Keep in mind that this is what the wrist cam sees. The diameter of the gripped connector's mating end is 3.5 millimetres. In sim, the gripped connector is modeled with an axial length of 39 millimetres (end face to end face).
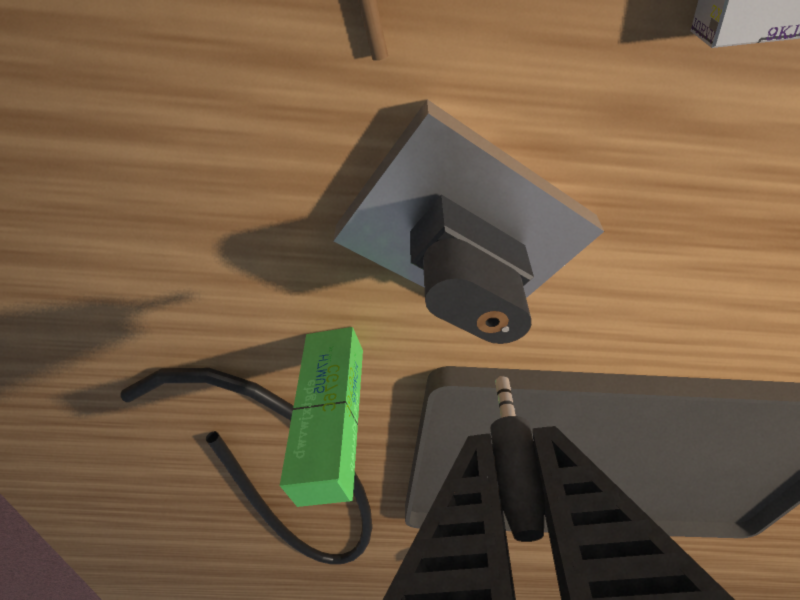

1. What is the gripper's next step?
It's lined up and straight, so slide it straight in.
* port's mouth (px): (492, 322)
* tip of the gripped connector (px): (501, 379)
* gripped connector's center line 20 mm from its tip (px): (513, 449)
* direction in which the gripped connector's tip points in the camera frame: [0.00, -0.69, 0.72]
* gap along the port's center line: 20.0 mm
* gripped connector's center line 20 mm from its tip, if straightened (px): (513, 449)
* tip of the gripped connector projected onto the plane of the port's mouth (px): (491, 322)
